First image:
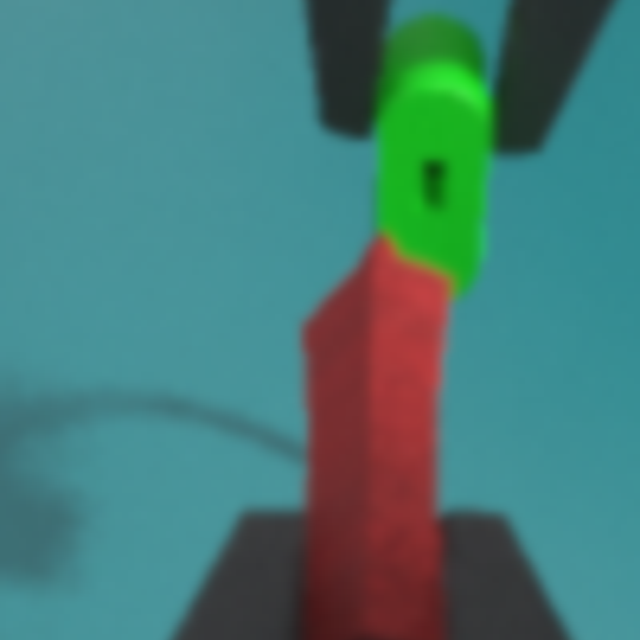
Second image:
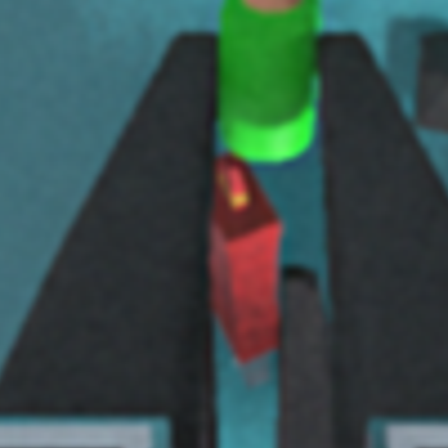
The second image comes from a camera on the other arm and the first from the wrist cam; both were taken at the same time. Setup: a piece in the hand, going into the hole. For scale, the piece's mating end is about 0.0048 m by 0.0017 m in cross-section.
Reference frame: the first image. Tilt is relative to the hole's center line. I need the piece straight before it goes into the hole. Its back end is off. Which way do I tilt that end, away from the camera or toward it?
Toward the camera.
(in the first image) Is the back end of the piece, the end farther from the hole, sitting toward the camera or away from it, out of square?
Away from it
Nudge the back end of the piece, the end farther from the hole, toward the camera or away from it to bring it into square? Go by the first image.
Toward the camera
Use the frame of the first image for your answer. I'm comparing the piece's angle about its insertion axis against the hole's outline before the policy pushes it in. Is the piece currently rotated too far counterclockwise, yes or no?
No.
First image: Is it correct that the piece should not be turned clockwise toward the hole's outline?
Yes
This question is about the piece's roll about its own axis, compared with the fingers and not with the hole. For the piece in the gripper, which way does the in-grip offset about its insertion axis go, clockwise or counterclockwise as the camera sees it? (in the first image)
clockwise
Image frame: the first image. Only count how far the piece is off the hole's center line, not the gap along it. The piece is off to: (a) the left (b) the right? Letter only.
a
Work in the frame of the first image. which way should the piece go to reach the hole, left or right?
right
